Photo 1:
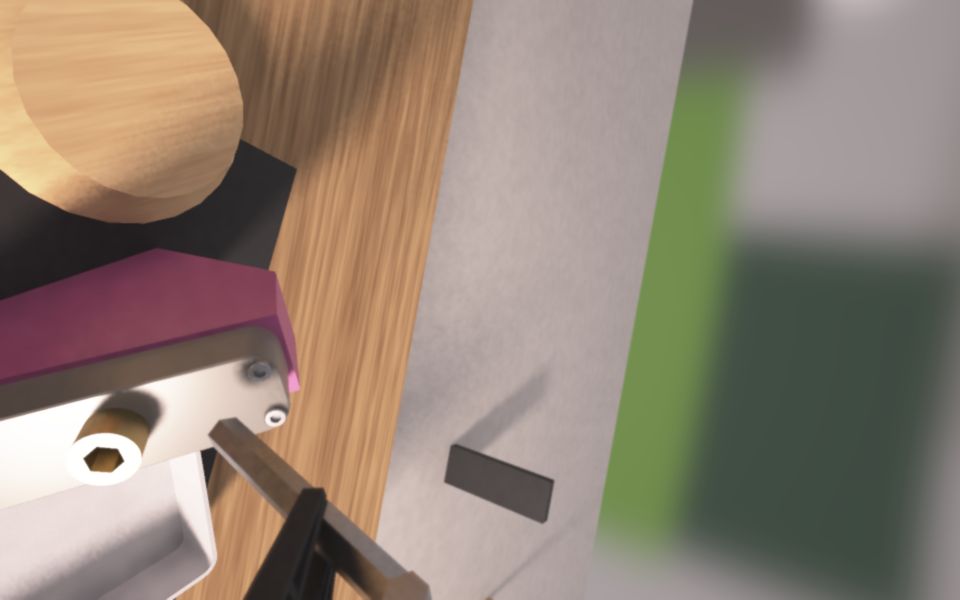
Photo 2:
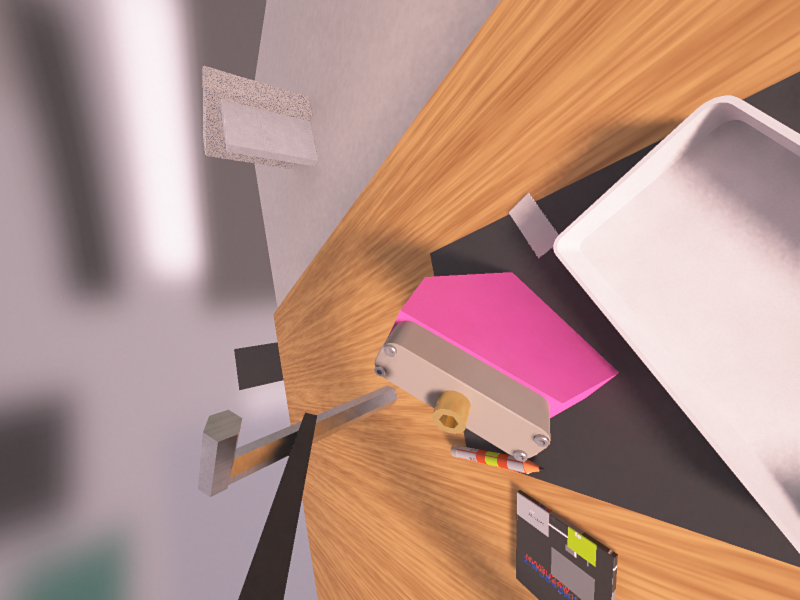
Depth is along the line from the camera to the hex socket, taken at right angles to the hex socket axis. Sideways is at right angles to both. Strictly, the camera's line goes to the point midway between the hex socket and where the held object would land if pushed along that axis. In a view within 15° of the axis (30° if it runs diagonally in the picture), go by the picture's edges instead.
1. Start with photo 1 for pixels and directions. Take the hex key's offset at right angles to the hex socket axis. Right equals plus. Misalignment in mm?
26.6 mm

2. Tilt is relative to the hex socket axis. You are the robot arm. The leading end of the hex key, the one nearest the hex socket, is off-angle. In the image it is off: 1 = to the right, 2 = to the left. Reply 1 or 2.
2

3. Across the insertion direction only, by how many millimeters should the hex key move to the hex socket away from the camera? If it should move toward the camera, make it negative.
+16.1 mm
